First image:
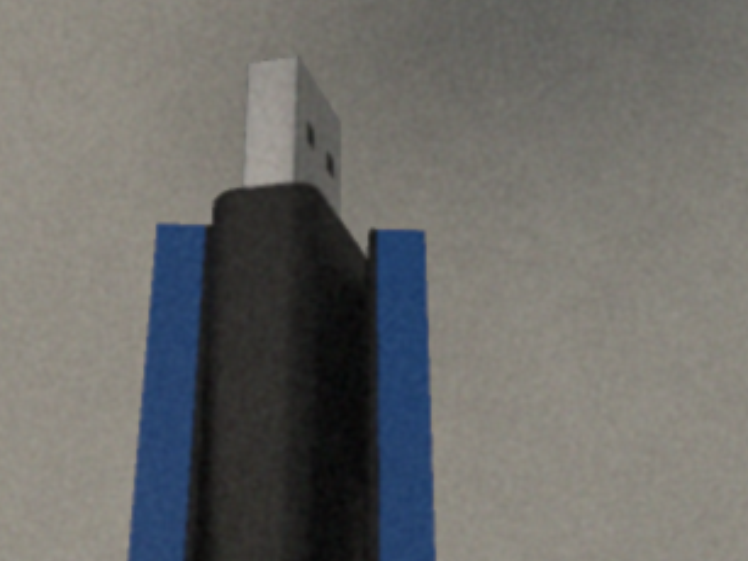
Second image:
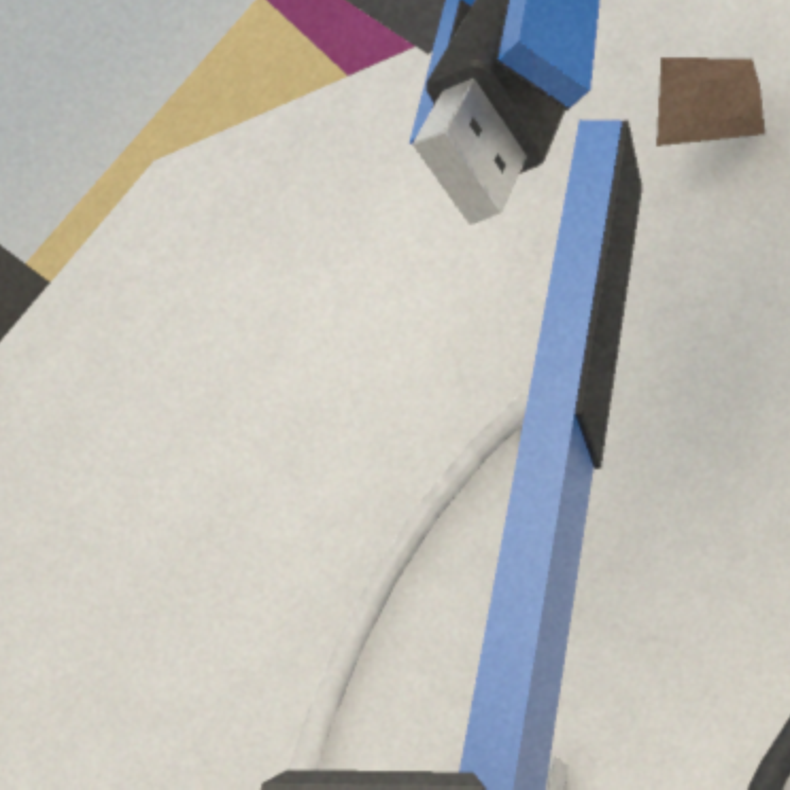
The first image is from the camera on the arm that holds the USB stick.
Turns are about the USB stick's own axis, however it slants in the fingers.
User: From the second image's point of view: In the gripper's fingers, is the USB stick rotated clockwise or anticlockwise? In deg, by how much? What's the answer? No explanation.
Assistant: clockwise, 19°

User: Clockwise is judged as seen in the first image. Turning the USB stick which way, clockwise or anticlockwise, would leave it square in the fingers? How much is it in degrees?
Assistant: clockwise, 19°
